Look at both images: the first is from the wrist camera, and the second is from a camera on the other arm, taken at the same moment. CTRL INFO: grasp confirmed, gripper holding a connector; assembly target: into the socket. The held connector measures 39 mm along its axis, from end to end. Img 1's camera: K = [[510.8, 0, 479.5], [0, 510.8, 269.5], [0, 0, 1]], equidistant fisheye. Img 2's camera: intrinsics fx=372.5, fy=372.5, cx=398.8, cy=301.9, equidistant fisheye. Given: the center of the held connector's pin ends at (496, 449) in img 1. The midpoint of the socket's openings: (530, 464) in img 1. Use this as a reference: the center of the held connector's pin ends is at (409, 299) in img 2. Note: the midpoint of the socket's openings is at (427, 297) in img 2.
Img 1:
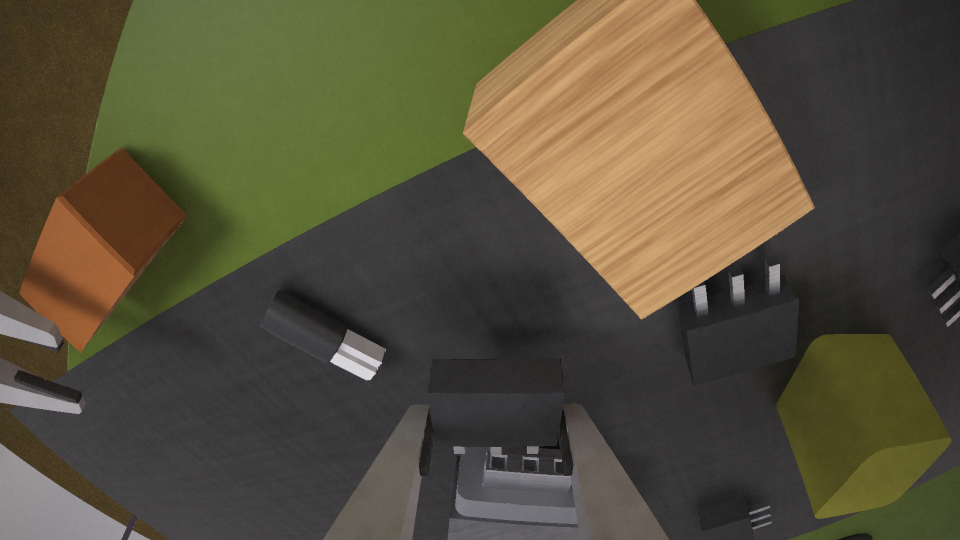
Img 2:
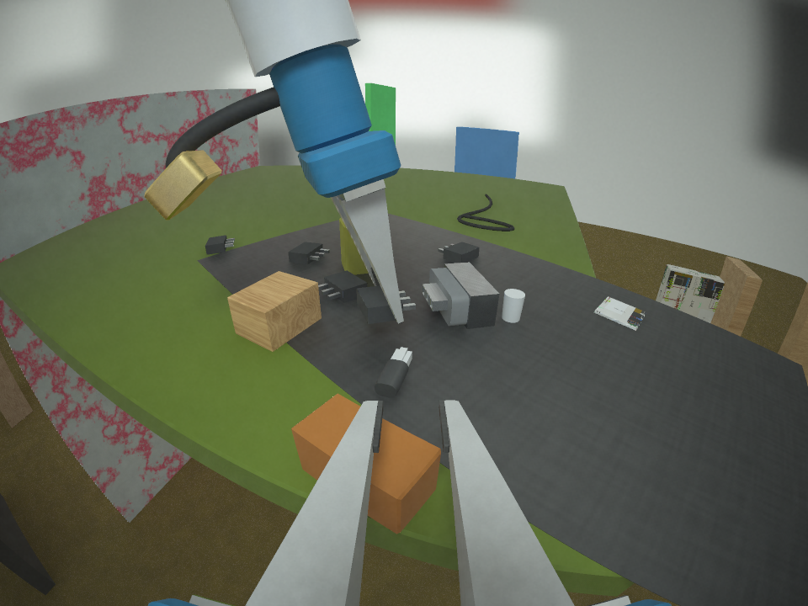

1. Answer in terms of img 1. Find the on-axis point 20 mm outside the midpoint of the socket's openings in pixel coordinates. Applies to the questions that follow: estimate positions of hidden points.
(540, 433)
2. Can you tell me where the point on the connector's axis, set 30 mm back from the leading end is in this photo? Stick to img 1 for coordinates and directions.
(496, 394)
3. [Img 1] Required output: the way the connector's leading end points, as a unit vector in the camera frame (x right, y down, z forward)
[0.02, 0.79, 0.61]
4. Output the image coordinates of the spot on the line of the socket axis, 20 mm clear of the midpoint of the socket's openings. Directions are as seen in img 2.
(403, 299)
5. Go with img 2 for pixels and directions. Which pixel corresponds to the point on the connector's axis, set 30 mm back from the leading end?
(372, 304)
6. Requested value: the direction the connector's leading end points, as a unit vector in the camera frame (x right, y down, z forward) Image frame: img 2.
[0.95, -0.12, 0.29]
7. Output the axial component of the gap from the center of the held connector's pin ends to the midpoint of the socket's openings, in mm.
18.5 mm
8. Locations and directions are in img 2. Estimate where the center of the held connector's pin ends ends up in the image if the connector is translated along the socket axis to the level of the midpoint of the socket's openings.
(432, 297)
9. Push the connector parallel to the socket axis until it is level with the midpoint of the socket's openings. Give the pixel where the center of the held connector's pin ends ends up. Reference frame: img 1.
(490, 477)
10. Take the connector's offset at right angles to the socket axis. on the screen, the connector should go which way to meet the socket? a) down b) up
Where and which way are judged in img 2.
b
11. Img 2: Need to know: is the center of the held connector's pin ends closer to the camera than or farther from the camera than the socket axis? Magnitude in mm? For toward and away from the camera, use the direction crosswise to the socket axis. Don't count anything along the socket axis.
Closer, 16.3 mm
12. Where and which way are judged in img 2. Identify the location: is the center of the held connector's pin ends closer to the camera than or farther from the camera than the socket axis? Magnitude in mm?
Closer, 16.3 mm
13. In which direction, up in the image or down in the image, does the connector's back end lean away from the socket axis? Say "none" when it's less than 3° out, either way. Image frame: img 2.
none
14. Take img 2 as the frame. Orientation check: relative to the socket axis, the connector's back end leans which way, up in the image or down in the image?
Down
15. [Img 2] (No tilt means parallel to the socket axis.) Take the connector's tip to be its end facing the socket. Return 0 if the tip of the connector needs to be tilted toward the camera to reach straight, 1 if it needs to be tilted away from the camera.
0
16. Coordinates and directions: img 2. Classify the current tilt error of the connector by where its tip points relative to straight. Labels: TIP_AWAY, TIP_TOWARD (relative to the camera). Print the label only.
TIP_AWAY
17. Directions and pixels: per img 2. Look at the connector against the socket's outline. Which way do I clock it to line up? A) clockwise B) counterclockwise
A
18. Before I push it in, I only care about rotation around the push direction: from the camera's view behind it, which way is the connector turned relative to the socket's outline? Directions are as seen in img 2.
Counterclockwise
